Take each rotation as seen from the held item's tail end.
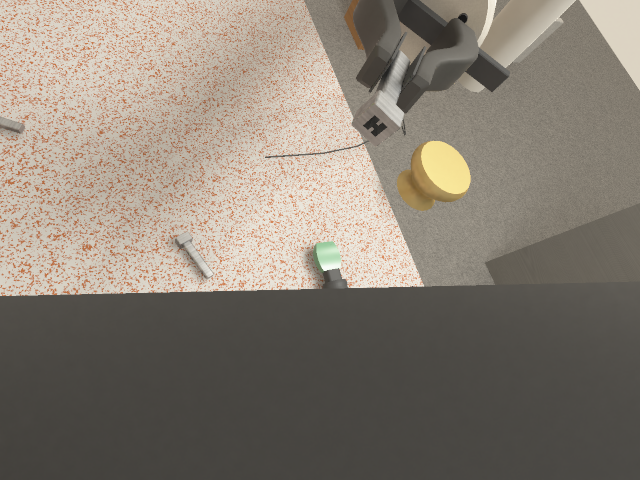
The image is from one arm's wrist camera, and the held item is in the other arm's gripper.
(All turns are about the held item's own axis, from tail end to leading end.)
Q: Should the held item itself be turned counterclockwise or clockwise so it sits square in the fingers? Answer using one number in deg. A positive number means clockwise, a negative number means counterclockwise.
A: 10.9

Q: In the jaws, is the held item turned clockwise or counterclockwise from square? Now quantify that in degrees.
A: counterclockwise, 10.9°
